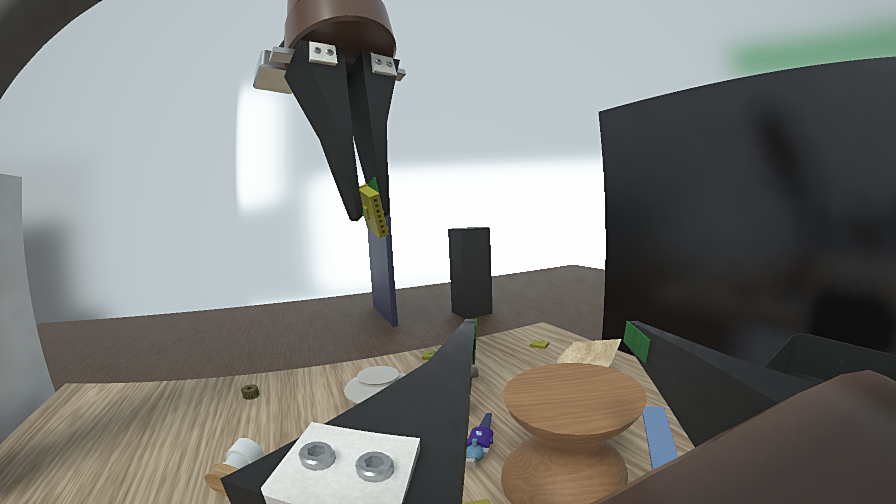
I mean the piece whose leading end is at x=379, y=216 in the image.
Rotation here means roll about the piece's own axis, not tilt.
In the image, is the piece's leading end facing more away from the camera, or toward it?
toward
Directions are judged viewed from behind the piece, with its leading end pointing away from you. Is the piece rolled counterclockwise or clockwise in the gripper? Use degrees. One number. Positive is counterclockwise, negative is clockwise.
-22
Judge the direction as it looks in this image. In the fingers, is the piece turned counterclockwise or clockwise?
counterclockwise
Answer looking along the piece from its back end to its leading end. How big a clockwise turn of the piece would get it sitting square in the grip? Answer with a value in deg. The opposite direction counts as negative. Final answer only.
-22
